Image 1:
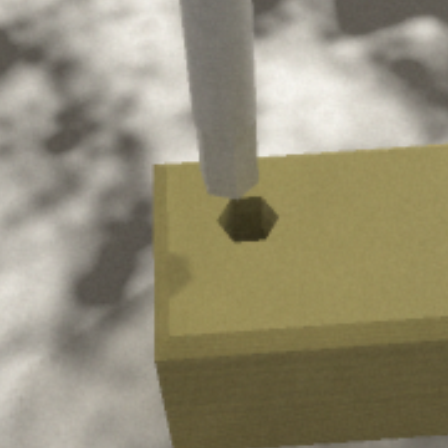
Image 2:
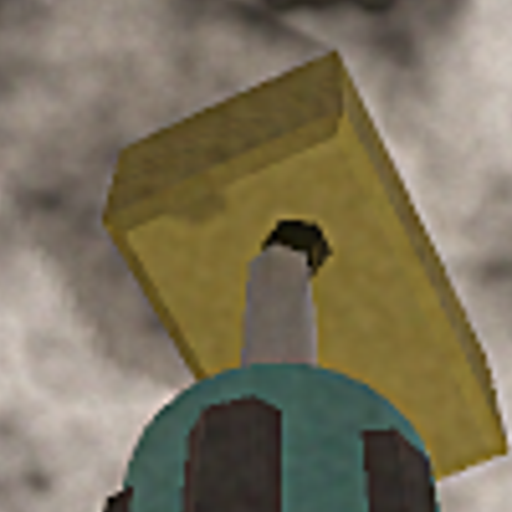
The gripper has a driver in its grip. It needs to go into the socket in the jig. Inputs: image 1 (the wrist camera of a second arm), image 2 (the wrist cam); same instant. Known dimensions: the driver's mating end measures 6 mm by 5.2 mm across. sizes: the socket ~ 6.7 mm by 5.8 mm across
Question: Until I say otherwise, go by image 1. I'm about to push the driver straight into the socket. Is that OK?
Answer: Not yet. Twist the driver 18.0° anticlockwise, as seen from its rear end. Shift the driver 2 mm to the right and 1 mm further from the camera. Then guide it straight in.
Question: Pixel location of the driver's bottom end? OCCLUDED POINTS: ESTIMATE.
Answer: (229, 179)
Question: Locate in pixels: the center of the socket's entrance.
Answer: (248, 219)
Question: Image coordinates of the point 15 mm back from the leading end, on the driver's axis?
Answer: (221, 76)
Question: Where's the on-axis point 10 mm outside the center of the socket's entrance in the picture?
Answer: (244, 160)
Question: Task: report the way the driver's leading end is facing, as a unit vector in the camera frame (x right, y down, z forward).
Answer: [0.04, 0.64, 0.77]
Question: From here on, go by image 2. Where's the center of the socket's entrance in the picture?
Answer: (296, 249)
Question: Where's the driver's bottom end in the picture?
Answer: (279, 272)
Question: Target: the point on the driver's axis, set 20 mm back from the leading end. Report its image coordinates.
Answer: (279, 367)
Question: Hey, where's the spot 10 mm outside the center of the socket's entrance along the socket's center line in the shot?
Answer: (297, 289)
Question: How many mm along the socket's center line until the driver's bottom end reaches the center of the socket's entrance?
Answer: 8 mm
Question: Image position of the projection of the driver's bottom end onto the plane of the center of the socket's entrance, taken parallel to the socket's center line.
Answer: (279, 239)
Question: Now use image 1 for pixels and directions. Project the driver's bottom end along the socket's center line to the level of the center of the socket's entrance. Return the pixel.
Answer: (233, 227)
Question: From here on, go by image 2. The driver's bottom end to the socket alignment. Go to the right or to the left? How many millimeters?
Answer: 2 mm right
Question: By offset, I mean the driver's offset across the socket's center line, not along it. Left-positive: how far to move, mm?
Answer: -2 mm
